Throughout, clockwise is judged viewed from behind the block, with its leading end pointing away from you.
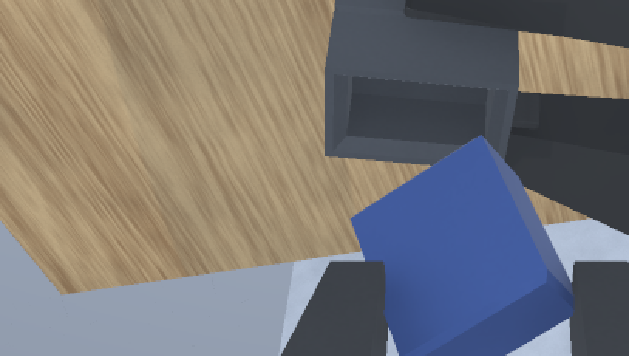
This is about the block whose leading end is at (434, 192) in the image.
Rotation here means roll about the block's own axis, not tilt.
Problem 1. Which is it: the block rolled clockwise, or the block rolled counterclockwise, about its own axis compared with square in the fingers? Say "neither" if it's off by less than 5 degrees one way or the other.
counterclockwise
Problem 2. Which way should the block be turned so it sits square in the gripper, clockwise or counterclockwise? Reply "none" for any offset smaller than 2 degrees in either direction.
clockwise
